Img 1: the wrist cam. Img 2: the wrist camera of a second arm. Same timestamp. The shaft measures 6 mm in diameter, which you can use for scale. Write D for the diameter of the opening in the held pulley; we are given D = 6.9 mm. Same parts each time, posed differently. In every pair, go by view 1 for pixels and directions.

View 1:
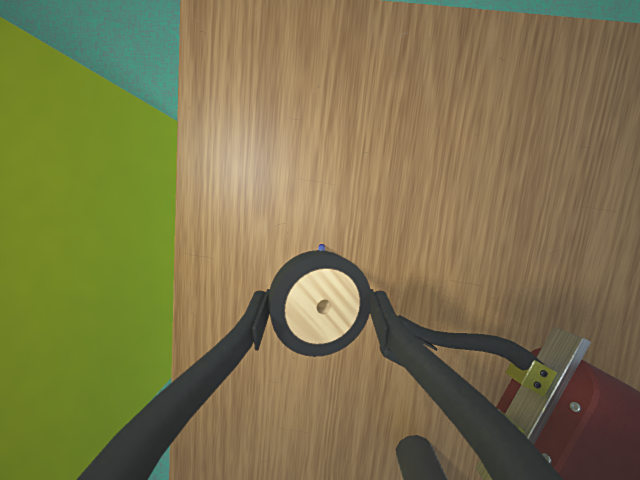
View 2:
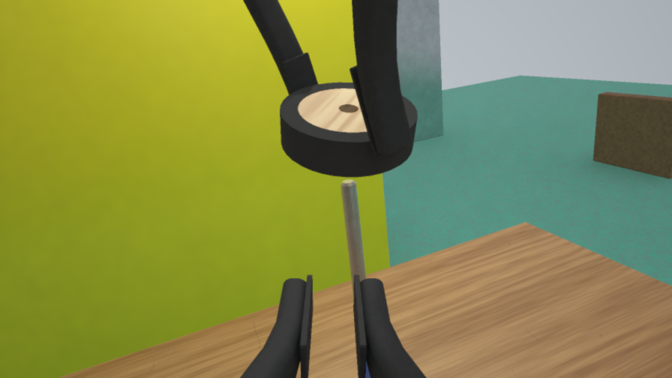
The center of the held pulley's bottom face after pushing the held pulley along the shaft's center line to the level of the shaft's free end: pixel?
(317, 287)

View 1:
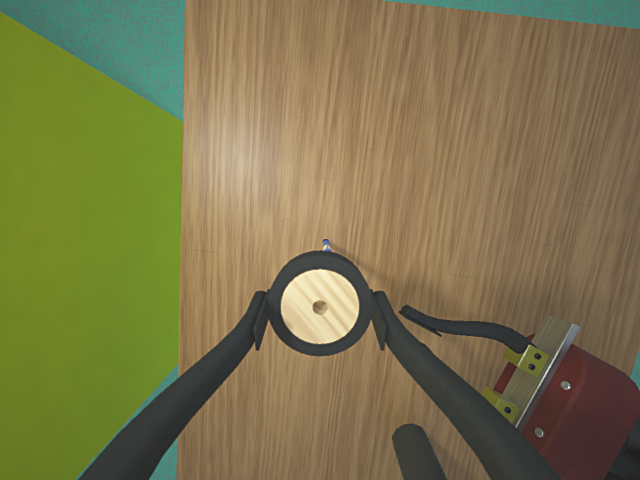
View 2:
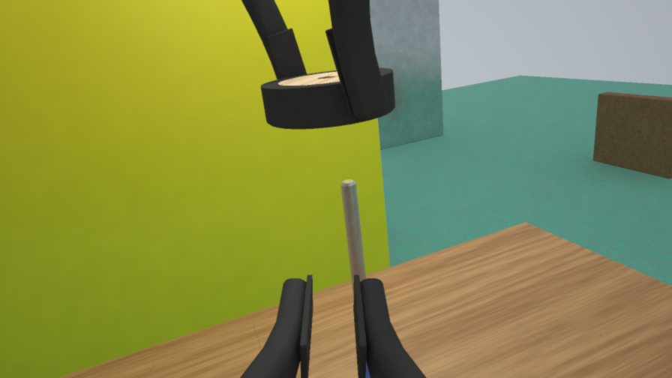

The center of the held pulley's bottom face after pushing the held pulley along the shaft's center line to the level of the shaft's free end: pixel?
(319, 281)
